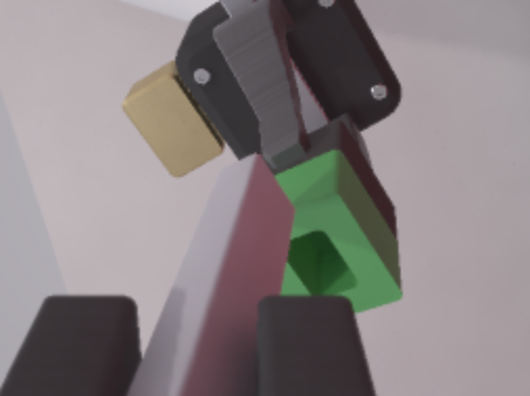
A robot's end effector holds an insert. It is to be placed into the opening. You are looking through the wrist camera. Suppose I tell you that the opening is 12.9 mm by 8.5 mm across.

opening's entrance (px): (318, 265)
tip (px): (257, 190)
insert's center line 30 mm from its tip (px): (210, 355)
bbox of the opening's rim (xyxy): [275, 227, 361, 300]
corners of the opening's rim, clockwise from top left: (275, 245), (322, 227), (361, 285), (315, 300)
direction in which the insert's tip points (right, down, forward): [0.18, -0.47, 0.86]
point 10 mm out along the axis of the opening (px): (314, 311)
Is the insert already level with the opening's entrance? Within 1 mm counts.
no
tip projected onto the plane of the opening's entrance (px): (260, 181)
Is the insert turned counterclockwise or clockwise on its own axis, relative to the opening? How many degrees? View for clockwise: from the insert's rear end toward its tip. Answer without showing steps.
clockwise, 1°
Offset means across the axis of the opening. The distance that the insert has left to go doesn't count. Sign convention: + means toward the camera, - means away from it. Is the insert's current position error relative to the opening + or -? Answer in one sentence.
The error is +.
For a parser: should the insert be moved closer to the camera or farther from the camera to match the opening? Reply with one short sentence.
It should be moved farther from the camera.
